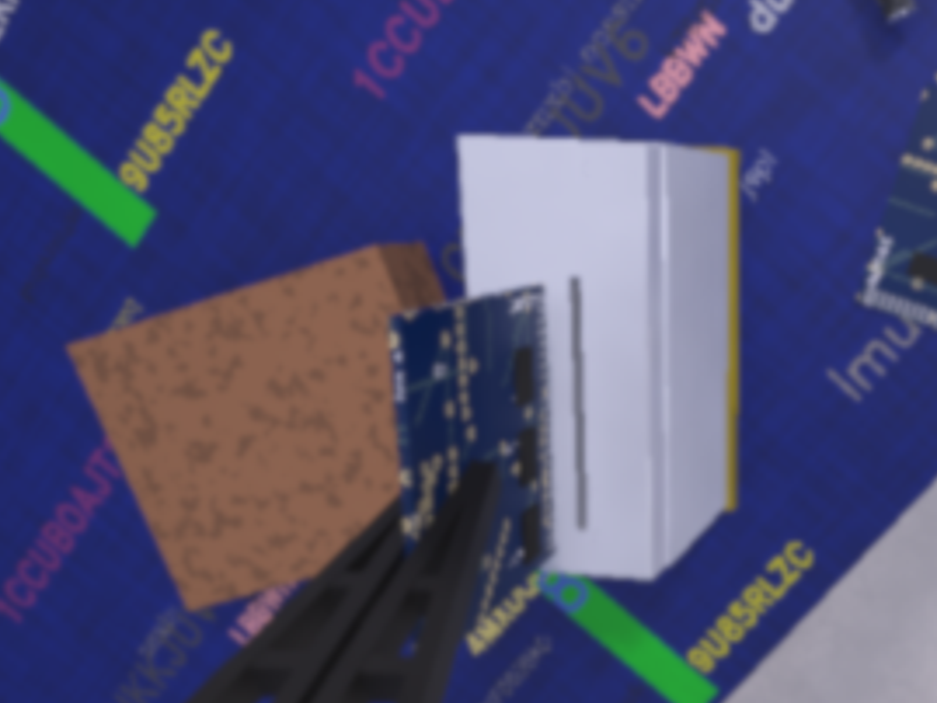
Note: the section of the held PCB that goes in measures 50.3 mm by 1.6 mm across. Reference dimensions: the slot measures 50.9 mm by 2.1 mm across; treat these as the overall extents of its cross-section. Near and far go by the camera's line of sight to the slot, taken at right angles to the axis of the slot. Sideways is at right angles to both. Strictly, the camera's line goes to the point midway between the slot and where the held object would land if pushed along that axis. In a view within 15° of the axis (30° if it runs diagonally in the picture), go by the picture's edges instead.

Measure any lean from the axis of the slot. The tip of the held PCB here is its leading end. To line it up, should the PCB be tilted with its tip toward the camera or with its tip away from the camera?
Tilt it 4° with its tip toward the camera.
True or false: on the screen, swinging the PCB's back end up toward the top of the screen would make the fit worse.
False
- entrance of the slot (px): (578, 407)
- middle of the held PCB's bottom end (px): (546, 422)
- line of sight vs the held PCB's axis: 23 degrees
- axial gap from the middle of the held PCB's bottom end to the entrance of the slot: 0.0150 m
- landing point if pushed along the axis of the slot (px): (578, 406)
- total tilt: 4 degrees
